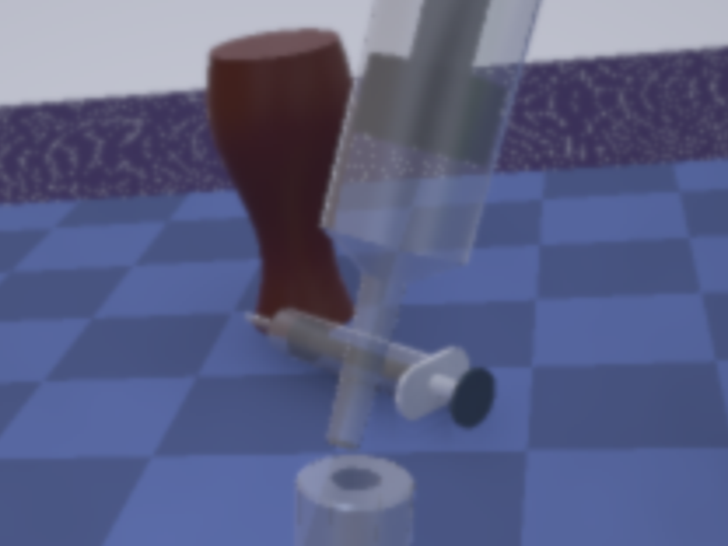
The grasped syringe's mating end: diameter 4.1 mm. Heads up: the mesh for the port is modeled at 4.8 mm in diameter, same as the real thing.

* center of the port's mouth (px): (355, 479)
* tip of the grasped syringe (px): (342, 444)
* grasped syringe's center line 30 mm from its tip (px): (429, 106)
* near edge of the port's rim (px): (355, 490)
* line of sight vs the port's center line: 64°
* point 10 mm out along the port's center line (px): (360, 377)
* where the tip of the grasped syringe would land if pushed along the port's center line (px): (342, 462)
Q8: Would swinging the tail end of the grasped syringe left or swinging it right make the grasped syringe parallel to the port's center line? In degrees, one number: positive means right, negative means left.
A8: -12
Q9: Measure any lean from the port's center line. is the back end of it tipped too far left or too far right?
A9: right
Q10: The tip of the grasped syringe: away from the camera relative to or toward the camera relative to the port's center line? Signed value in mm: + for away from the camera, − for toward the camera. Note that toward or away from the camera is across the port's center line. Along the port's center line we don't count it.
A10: +3.5
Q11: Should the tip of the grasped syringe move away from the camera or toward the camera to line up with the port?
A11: toward
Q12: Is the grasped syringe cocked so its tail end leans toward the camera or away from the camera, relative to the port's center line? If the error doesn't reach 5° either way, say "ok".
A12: away
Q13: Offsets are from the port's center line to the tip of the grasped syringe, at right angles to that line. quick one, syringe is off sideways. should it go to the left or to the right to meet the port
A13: to the right
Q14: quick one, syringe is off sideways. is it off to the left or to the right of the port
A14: to the left
